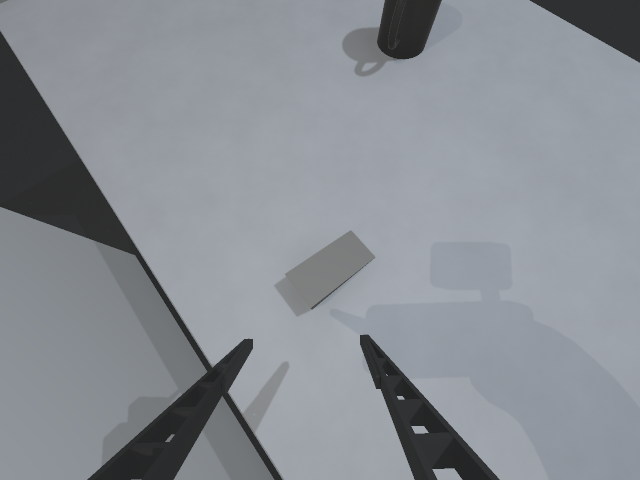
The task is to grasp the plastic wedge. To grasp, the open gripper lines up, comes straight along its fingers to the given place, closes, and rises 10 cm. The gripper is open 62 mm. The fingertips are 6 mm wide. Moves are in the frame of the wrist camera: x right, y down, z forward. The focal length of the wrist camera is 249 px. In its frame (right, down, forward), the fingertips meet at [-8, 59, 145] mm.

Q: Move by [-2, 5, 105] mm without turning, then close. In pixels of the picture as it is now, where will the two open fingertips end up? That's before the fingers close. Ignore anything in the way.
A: [279, 304] and [341, 302]

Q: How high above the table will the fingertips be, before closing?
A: 13 mm

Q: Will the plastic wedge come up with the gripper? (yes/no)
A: no

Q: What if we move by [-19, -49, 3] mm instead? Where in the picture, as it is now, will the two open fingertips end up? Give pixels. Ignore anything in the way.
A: [222, 259] and [326, 255]

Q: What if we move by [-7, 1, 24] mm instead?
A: [252, 329] and [344, 326]

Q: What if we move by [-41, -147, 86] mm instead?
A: [233, 146] and [300, 143]

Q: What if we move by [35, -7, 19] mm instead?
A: [314, 321] and [408, 318]
